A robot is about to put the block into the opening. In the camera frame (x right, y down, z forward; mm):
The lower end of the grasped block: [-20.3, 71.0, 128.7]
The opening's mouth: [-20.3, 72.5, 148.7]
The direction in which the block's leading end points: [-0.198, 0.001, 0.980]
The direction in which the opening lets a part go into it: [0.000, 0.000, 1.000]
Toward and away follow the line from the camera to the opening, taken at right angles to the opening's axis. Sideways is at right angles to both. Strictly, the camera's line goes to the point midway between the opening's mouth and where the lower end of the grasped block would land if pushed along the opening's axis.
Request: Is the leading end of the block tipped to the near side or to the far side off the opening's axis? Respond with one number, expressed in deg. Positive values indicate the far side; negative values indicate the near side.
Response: 3

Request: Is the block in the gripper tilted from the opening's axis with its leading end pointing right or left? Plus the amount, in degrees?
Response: 11° left

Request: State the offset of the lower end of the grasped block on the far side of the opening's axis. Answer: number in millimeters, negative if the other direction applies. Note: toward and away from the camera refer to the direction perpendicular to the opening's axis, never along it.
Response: -1.4

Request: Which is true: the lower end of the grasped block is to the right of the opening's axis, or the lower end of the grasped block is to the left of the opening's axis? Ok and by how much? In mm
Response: 0.4 mm left
